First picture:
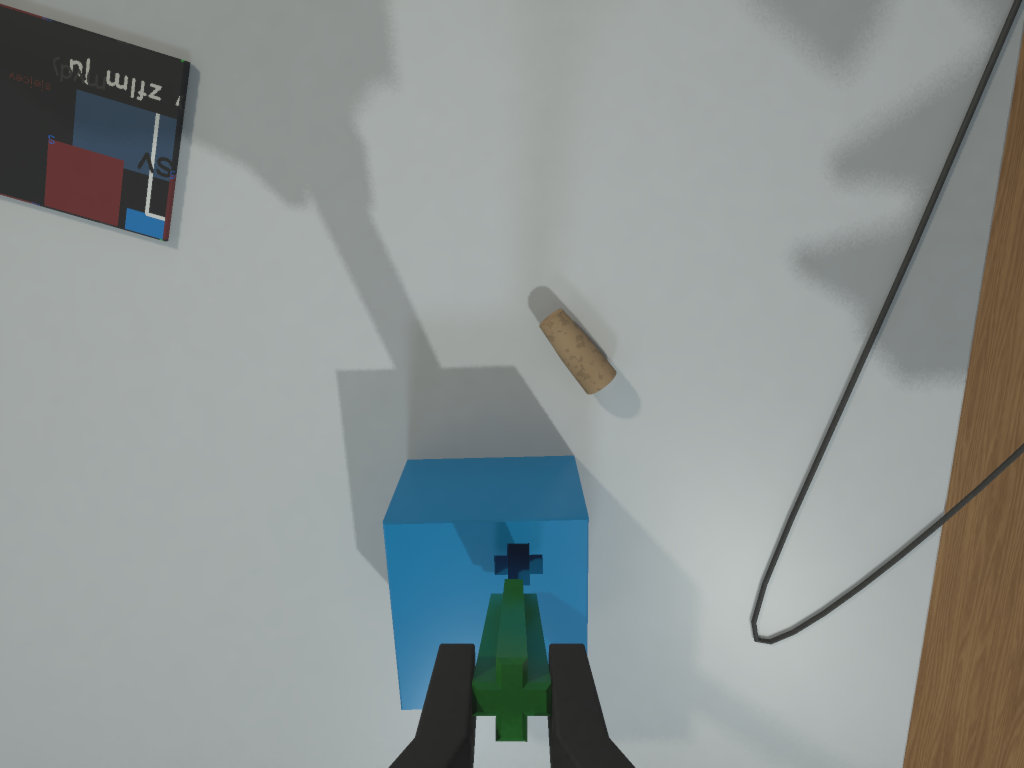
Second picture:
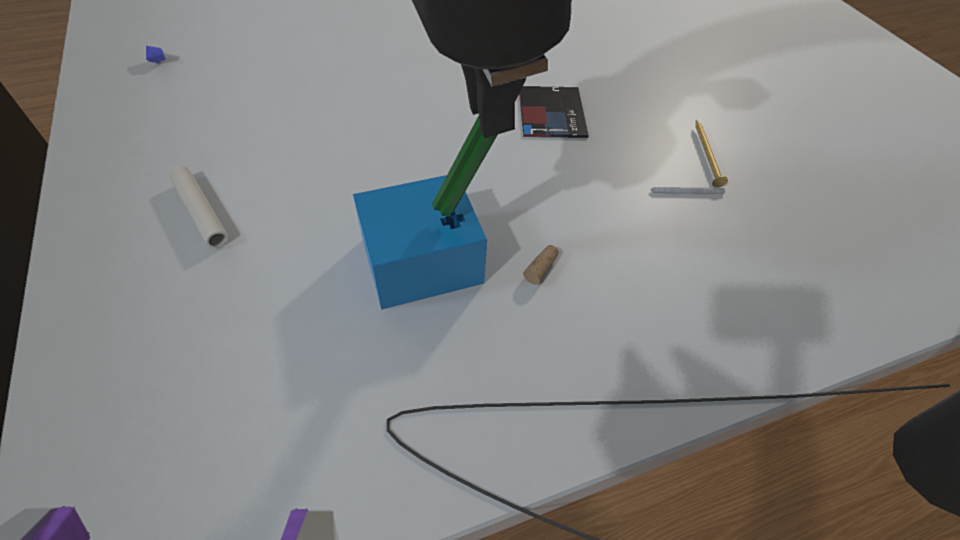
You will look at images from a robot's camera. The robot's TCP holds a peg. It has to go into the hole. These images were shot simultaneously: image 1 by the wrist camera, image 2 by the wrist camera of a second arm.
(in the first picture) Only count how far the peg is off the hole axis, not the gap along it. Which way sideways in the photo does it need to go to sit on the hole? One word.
right

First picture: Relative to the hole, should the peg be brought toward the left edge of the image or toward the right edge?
It should be brought toward the right edge.

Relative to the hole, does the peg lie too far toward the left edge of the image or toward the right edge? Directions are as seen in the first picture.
It lies too far toward the left edge.

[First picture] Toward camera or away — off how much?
6.3 mm away from the camera.

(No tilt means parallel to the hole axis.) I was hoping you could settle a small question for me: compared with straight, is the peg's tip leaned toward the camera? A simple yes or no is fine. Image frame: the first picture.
No

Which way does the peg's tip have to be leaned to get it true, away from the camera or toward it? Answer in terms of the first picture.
Toward

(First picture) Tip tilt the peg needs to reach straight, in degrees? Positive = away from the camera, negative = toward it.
-25°
